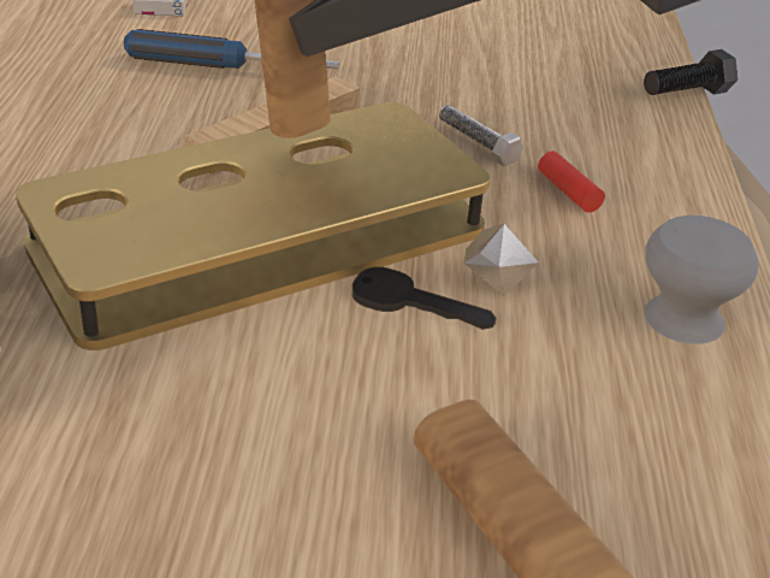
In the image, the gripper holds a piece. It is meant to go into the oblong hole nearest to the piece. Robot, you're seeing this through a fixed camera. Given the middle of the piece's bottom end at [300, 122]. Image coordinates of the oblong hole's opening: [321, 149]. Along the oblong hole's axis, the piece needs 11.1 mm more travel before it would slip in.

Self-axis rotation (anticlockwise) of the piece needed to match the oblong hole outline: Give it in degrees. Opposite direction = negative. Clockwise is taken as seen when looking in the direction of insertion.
-4
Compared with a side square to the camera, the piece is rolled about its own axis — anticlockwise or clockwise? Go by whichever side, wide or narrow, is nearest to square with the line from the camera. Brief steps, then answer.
Across its tip, its midline runs from [273, 133] to [327, 112]
Square to the camera, that would run from [269, 125] to [331, 120]
So it's rolled about 27° anticlockwise
Answer: anticlockwise
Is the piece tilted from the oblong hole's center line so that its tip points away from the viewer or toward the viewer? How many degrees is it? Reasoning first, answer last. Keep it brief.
If it were straight, the piece would be seen about 62° from end-on
It's seen about 58° from end-on
Its back end leans 62 - 58 = 4° toward the viewer, so its tip points away from the viewer
Answer: away, 4°
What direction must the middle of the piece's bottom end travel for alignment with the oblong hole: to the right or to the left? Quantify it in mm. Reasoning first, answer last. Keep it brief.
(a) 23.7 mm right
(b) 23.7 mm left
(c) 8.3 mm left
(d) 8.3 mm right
Tip at [300, 122], oblong hole at [321, 149]
Gap along the axis ≈ 11.1 mm
Pushed straight in, it lands at [300, 148]
Its miss has a component of 21.4 px to the left
Scale that way ≈ 2.57 px/mm
Offset = 21.4 / 2.57 = 8.3 mm
Answer: d
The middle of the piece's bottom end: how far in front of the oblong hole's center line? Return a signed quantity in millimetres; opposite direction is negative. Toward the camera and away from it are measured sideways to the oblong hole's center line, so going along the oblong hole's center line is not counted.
-1.0
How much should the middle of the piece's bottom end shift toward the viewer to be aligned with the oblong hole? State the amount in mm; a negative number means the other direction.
1.0
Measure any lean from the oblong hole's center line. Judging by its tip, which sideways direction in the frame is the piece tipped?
Right
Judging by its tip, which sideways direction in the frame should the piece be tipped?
Left
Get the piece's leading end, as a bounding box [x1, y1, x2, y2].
[269, 108, 330, 138]
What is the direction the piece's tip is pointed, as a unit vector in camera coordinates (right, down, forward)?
[0.03, 0.76, 0.65]
